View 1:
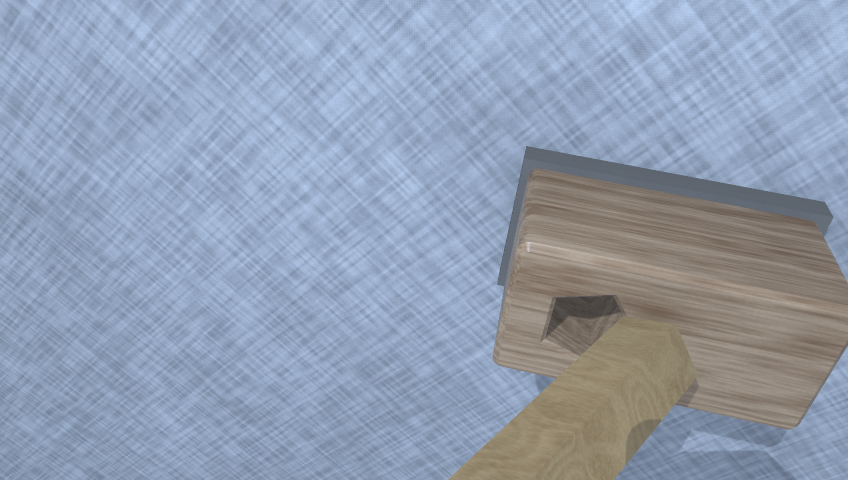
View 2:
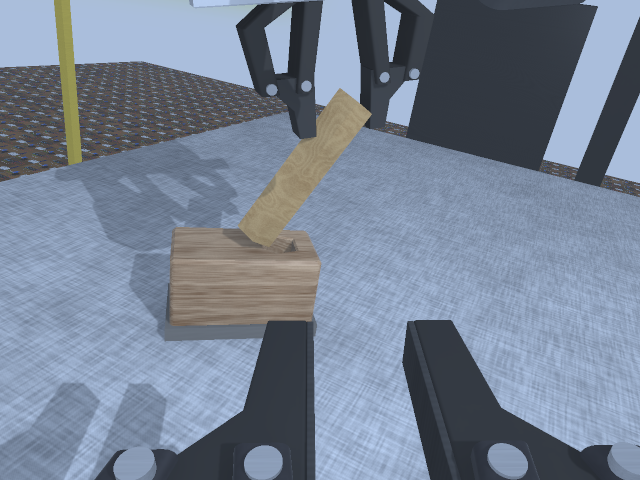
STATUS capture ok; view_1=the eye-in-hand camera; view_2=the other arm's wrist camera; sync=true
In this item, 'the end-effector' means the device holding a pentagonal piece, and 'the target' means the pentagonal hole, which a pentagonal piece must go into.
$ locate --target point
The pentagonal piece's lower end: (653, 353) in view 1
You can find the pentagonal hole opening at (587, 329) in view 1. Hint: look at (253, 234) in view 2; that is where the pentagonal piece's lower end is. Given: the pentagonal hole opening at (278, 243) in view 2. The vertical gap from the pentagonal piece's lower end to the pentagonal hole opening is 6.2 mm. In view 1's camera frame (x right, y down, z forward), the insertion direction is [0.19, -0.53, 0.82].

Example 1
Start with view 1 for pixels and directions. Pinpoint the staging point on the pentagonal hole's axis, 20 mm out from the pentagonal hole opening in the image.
(587, 392)
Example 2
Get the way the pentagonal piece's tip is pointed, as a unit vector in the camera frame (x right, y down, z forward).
[0.66, -0.37, 0.65]
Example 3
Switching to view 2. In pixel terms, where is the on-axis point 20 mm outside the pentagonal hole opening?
(282, 208)
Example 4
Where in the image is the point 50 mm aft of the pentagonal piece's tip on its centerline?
(314, 154)
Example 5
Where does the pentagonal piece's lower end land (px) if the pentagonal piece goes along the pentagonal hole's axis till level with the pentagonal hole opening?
(252, 245)
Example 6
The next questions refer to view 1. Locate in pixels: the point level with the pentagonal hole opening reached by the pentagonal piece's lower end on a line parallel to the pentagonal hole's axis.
(650, 335)
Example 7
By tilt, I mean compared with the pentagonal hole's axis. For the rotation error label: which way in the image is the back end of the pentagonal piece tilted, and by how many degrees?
Left, 29°
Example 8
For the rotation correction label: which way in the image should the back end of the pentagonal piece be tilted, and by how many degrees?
Right, 29°
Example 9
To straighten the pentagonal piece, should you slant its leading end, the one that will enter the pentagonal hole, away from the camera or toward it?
toward
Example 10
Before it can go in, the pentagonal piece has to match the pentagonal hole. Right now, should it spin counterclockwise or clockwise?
clockwise
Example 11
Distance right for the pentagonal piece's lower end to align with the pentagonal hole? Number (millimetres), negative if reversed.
-14
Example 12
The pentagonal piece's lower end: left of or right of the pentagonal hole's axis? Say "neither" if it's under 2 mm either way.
right
